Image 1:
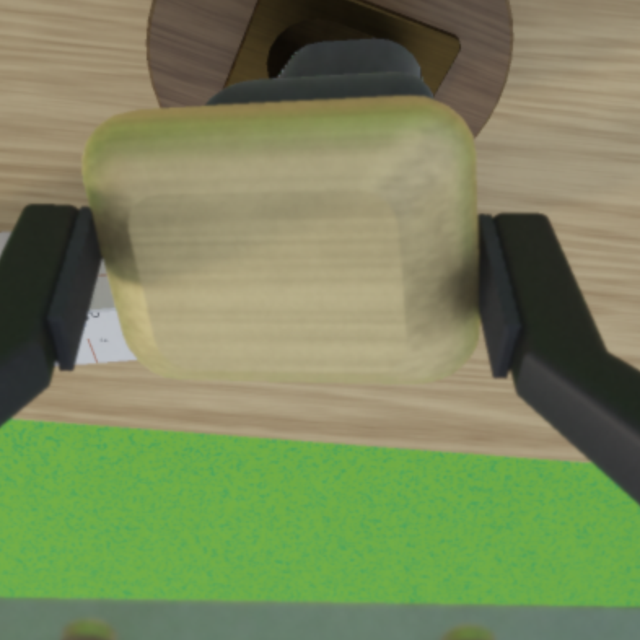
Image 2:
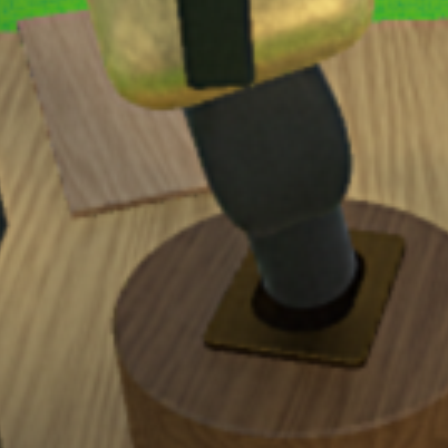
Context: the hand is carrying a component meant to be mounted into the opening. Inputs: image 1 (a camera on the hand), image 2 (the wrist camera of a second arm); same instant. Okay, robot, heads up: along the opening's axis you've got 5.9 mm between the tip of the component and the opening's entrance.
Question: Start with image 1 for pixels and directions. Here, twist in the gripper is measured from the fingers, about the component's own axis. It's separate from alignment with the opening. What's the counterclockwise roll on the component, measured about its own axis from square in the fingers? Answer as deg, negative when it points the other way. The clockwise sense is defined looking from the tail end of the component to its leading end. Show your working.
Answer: Across its leading end, its midline runs from [287, 86] to [419, 79]
Square in the fingers, that would run from [286, 77] to [418, 89]
So it's rolled about 8° counterclockwise
So: 8

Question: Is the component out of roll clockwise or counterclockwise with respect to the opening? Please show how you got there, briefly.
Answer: Across its leading end, its midline runs from [287, 86] to [419, 79]
Matched to the opening, that would run from [291, 54] to [412, 111]
So it's rolled about 30° counterclockwise
So: Counterclockwise

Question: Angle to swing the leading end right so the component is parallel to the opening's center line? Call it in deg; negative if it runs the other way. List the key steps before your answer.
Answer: Leading end at [352, 83]
50 mm back along its center line: [313, 176]
If it were straight, that would be at [364, 222]
The difference has a component of 46.3 px left
At about 5.58 px/mm, that's 46.3 / 5.58 = 8.3 mm
Its tail end leans asin(8.3 / 50) = 10° that way, so its leading end points right
So: -10

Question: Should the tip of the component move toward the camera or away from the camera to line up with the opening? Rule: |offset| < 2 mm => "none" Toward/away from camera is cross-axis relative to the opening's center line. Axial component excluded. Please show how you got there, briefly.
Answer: Image 1: leading end at [352, 83], opening at [339, 73]
Image 2: leading end at [303, 255], opening at [309, 284]
Let g be the gap along the axis, d the offset away from image 1's camera, and s the offset to the right in image 1
s ≈ 2.8 mm
In image 1 it looks 2.4 mm out along the axis: 0.49 g + 0.87 d - 0.01 s = 2.4
In image 2 it looks 6.3 mm out along the axis: 0.8 g + 0.11 d + 0.59 s = 6.3
Solving: g = 5.9 mm, d = -0.5 mm
So: none

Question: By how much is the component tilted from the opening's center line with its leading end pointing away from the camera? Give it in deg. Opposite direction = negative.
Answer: 12

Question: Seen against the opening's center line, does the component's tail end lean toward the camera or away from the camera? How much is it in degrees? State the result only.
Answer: Toward, 12°
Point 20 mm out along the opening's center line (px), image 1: [342, 120]
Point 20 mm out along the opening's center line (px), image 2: [305, 208]
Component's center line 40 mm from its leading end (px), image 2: [261, 121]
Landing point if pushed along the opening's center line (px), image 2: [304, 277]
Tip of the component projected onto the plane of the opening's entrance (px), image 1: [351, 70]

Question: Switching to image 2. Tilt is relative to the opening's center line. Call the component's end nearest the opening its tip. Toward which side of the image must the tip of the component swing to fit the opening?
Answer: Left

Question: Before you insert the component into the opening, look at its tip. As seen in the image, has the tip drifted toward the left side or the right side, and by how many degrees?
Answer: The right side, 10 degrees
